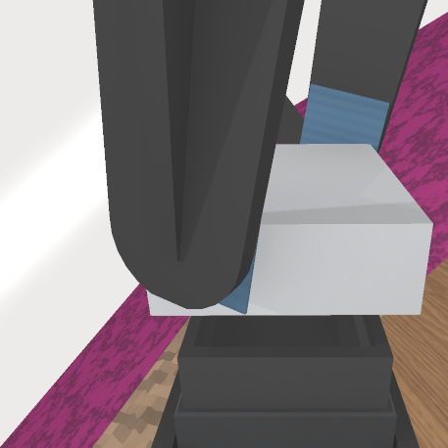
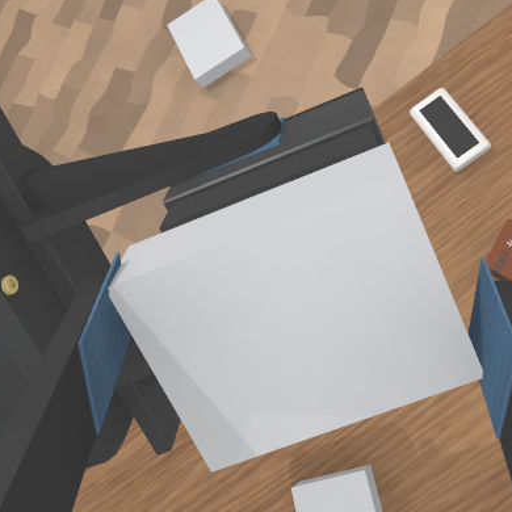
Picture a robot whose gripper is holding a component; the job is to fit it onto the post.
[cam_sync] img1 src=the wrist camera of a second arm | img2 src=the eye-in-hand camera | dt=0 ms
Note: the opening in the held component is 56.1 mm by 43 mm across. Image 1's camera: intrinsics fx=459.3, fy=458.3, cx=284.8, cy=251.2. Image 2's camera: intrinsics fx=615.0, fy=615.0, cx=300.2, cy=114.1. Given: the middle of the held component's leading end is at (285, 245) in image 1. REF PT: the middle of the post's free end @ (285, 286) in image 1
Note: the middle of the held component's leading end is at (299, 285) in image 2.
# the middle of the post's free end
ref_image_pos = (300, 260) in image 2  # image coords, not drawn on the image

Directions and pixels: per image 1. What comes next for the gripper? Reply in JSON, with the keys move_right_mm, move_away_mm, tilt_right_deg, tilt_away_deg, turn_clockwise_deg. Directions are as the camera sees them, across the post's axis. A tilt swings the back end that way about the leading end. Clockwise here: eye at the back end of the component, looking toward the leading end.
{"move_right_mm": 0.0, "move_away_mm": 0.0, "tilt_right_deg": 0, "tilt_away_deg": 0, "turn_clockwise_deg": 0}
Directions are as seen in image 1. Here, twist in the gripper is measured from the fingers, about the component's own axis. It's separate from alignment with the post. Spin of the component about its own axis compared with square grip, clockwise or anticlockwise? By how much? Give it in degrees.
Anticlockwise, 24 deg
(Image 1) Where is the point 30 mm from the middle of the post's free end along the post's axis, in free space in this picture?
(285, 166)
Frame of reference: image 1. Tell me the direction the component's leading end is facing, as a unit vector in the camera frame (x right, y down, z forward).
[0.00, 0.91, 0.42]
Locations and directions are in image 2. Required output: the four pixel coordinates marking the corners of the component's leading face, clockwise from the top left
(129, 245), (388, 141), (463, 324), (222, 411)
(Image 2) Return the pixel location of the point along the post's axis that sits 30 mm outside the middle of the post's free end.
(299, 339)
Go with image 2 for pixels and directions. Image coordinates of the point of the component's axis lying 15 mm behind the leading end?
(299, 326)
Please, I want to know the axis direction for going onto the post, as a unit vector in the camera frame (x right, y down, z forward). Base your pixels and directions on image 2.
[0.01, -0.28, 0.96]
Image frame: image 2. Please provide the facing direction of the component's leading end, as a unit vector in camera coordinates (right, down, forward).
[0.01, -0.27, 0.96]
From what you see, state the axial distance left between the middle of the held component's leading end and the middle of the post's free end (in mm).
11.1 mm
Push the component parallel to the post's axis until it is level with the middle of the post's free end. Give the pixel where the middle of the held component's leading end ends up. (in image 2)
(300, 260)
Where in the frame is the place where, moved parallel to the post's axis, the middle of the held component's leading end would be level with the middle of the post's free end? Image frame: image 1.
(285, 286)
